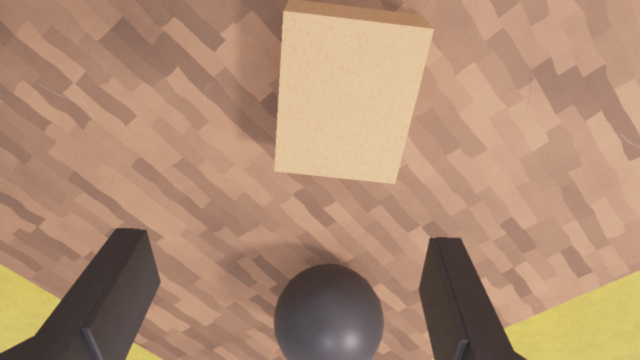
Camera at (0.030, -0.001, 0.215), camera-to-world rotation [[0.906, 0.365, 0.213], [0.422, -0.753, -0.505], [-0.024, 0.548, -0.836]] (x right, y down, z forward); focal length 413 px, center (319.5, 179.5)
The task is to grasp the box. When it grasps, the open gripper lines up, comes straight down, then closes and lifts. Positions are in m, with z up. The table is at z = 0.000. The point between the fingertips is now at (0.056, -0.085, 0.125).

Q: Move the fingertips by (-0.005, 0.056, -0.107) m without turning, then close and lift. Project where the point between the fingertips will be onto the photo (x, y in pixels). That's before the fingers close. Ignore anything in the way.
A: (347, 2)

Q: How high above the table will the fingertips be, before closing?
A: 0.018 m

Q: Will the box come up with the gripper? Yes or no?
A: Yes

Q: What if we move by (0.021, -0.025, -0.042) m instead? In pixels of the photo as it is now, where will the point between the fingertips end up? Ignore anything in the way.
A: (320, 244)
